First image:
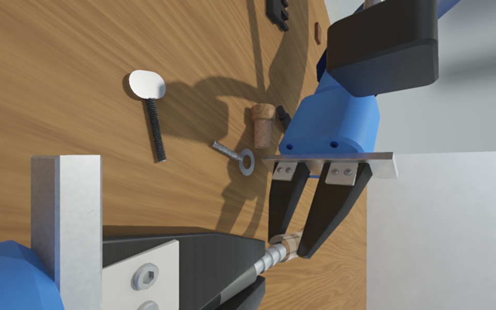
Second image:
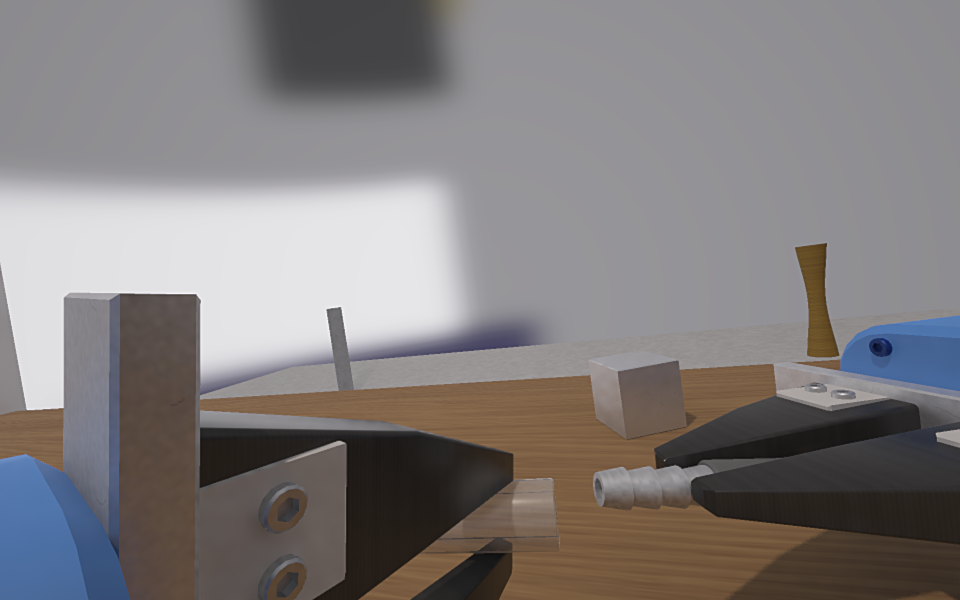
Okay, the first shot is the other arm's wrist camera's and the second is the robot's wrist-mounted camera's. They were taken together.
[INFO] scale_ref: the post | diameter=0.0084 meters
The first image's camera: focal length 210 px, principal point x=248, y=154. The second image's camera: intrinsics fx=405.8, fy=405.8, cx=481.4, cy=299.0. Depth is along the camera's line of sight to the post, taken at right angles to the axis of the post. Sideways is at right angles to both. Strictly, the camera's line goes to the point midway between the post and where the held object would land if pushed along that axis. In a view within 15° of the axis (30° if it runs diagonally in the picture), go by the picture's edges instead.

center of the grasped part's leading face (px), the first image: x=278, y=248
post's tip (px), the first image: x=280, y=250
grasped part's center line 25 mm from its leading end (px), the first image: x=296, y=243
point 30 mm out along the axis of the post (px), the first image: x=308, y=234
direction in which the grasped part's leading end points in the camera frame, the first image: [-0.58, -0.22, -0.79]
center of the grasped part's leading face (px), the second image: x=556, y=513
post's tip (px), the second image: x=598, y=489
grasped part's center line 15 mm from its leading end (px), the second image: x=488, y=515
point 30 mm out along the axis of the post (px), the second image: x=454, y=493
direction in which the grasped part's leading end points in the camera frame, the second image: [0.98, -0.11, -0.15]
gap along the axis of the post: 7.9 mm
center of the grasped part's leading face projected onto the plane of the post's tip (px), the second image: x=592, y=512
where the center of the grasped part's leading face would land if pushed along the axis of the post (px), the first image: x=270, y=253
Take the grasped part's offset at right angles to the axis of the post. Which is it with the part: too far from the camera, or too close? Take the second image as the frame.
Too far from the camera, 6.4 mm.
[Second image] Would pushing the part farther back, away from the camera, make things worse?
Yes
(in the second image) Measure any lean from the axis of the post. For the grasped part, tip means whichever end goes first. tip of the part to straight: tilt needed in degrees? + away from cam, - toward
+15°
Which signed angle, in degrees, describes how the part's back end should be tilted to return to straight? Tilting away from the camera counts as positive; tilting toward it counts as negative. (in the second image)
-15°
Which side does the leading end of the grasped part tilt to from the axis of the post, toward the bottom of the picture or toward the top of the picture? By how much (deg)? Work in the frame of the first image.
up, 6 degrees
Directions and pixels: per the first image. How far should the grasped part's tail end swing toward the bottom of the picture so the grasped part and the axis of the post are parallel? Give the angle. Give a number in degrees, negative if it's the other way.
-6
